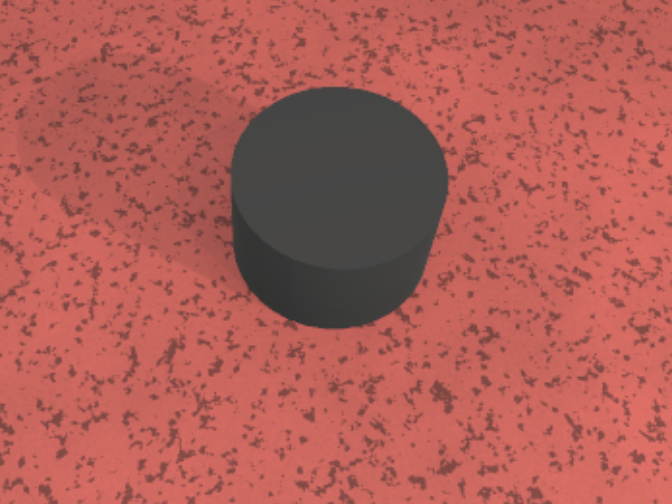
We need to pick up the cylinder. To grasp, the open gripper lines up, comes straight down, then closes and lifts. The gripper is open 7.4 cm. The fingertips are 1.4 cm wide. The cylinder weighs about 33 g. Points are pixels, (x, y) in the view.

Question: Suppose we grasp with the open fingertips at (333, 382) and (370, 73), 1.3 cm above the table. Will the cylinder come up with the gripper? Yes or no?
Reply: Yes
